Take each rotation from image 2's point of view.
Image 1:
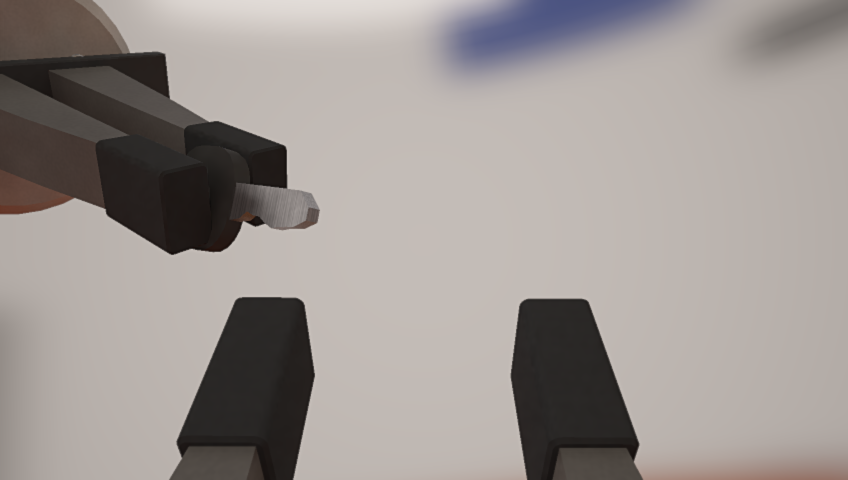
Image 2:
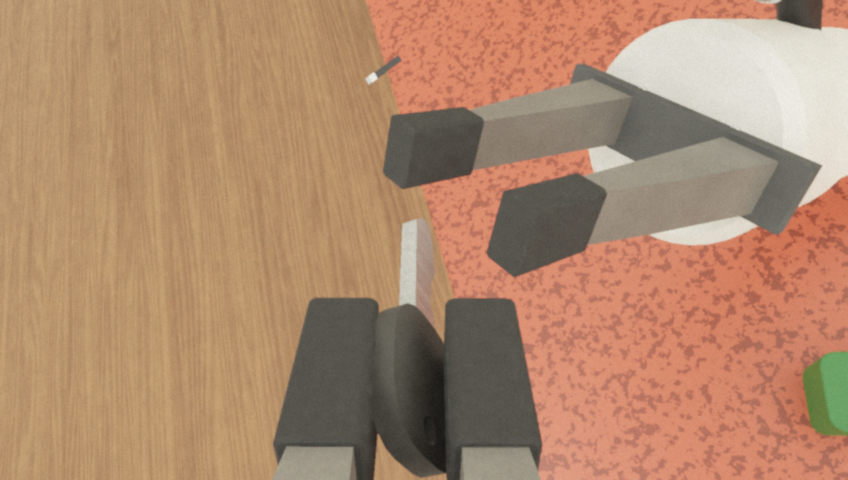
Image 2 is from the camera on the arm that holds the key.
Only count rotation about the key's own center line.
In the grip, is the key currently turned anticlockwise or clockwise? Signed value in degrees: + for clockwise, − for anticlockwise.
-25
